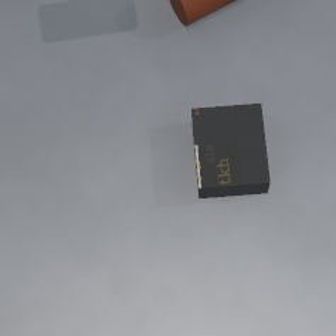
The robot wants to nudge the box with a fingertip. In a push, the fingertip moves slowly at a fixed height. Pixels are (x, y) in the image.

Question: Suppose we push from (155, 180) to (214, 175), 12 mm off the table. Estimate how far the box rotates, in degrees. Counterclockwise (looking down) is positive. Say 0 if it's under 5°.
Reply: 20
